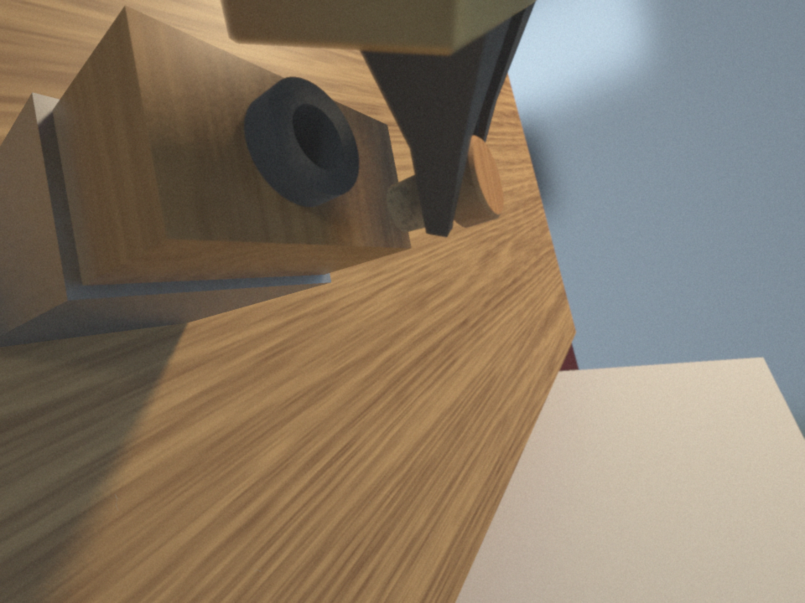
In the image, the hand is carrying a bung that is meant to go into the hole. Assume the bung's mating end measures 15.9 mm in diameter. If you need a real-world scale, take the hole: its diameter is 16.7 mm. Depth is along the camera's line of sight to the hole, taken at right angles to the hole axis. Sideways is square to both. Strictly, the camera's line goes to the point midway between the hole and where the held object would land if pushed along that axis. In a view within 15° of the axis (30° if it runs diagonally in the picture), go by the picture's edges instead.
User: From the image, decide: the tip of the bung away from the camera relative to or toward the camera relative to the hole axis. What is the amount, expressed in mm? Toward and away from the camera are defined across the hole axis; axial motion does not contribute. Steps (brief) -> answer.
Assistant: Tip at (400, 208), hole at (319, 137)
Gap along the axis ≈ 2.6 mm
Pushed straight in, it lands at (393, 211)
Its miss has a component of 37.1 px away from the camera
Scale that way ≈ 2.07 px/mm
Offset = 37.1 / 2.07 = 17.9 mm
Final answer: 17.9 mm away
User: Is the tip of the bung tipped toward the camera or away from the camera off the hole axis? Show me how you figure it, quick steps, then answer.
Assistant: If it were straight, the bung would be seen about 58° from end-on
It's seen about 62° from end-on
Its rear end leans 62 - 58 = 4° away from the camera, so its tip points toward the camera
Final answer: Toward
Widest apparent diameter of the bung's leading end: 49 px
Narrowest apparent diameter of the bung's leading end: 23 px
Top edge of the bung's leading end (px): (391, 185)
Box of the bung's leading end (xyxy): [386, 185, 413, 232]
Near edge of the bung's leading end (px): (390, 215)
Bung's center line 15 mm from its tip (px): (445, 192)
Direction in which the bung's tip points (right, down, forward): [-0.83, 0.18, 0.52]
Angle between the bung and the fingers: 62 deg
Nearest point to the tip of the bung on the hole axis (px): (326, 133)
